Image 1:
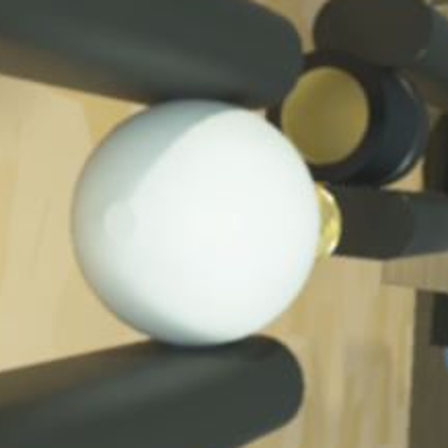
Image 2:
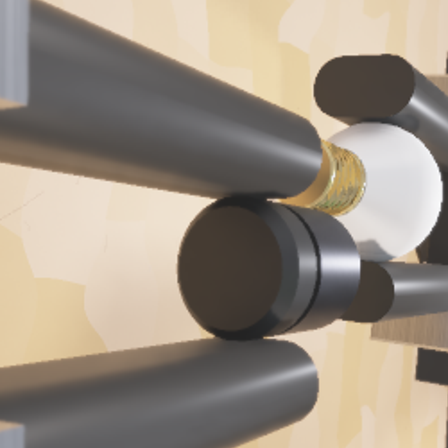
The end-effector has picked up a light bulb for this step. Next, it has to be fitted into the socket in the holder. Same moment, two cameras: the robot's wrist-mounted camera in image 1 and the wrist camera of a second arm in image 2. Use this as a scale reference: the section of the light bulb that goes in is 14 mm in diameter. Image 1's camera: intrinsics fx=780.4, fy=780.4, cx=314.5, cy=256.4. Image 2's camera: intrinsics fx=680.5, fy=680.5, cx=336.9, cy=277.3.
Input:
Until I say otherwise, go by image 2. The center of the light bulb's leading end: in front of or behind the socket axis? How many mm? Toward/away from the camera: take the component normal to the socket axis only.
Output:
4.4 mm behind

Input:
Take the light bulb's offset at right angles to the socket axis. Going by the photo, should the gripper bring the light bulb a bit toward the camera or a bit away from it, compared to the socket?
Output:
A bit toward the camera, 4.4 mm.

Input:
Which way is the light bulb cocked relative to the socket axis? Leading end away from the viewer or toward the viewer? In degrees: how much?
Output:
2.0° away

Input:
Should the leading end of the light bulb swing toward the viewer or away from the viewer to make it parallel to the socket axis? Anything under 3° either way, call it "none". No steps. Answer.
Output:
none
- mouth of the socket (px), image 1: [323, 116]
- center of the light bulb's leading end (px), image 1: [303, 224]
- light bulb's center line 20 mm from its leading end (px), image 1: [243, 223]
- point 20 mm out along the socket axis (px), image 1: [262, 99]
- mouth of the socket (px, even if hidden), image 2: [304, 269]
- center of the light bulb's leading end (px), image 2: [299, 171]
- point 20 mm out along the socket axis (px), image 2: [349, 270]
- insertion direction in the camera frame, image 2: [-0.43, 0.00, -0.91]
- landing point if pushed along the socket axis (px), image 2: [297, 170]
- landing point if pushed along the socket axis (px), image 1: [306, 224]
